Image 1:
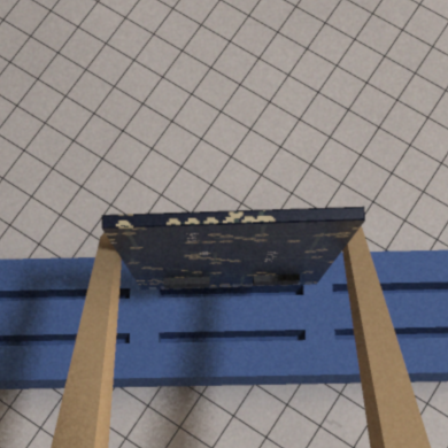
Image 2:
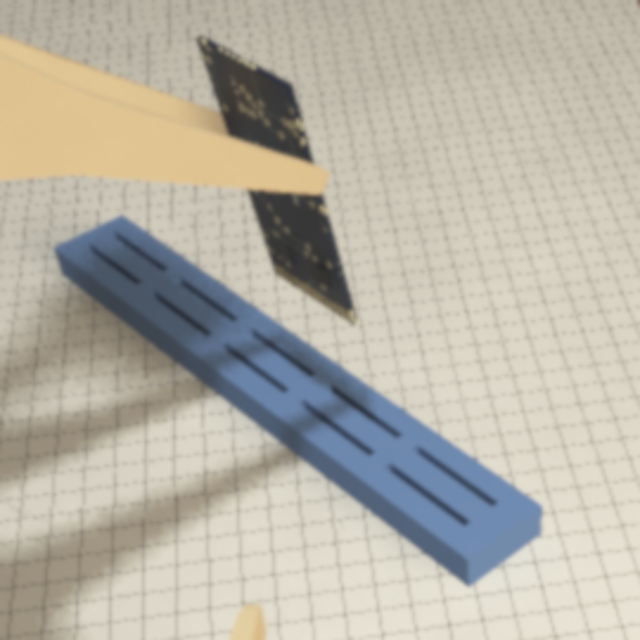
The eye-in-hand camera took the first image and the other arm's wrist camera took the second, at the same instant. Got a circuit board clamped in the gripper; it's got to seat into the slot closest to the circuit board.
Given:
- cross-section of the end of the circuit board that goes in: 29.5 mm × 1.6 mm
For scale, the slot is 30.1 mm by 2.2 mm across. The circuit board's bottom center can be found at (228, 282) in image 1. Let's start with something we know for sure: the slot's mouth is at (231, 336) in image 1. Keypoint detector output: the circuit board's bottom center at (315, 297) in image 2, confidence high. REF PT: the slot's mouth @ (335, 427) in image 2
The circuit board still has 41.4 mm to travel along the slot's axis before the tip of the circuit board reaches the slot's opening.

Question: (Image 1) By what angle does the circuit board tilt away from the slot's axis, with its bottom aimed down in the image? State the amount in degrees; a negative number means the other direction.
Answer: -9

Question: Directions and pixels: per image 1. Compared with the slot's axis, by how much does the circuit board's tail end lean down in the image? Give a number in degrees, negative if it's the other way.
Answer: 9

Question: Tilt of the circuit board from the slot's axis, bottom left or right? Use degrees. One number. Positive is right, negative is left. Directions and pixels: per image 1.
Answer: -1

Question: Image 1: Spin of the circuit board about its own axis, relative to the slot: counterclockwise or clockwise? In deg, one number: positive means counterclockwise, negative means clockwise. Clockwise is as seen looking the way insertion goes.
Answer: 1
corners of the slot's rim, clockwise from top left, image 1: (158, 332), (305, 329), (305, 340), (158, 343)
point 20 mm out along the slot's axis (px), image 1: (230, 312)
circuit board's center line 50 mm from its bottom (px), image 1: (232, 236)
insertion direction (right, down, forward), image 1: [0.03, 0.32, 0.95]
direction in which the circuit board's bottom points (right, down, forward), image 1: [0.01, 0.17, 0.99]
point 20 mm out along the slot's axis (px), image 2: (326, 367)
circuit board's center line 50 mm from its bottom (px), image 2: (260, 118)
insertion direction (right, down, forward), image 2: [0.03, 0.66, 0.75]
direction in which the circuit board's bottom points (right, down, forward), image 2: [0.13, 0.55, 0.82]
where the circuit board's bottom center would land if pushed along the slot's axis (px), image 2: (334, 427)
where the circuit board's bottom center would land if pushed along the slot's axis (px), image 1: (231, 337)

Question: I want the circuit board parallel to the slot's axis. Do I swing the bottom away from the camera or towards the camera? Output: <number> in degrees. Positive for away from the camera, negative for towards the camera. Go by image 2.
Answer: -6

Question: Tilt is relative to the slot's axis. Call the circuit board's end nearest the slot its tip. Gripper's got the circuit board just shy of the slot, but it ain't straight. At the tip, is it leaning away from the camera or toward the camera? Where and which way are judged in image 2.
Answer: Away

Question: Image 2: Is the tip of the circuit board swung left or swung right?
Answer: It's swung right.
